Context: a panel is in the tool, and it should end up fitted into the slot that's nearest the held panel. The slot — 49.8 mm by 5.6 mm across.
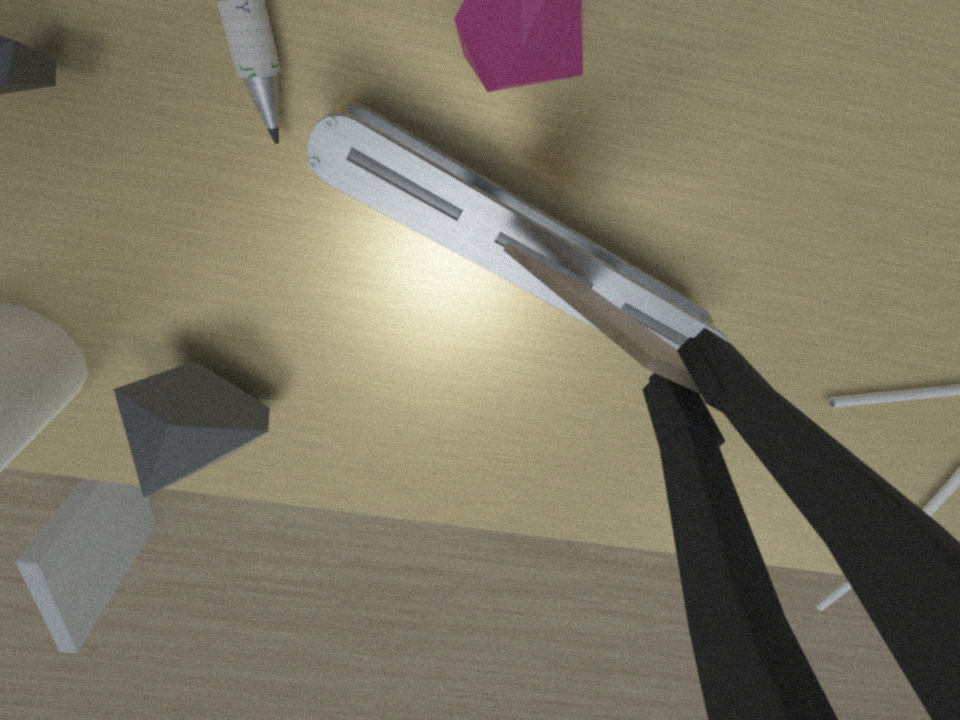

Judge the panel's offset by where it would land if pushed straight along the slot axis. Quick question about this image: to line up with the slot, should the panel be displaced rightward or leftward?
It should be displaced leftward.
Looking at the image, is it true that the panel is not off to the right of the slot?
No
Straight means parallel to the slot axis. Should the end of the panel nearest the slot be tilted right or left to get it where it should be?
right
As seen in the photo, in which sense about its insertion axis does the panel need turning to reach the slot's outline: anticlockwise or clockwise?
anticlockwise
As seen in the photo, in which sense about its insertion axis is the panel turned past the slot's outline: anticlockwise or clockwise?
clockwise
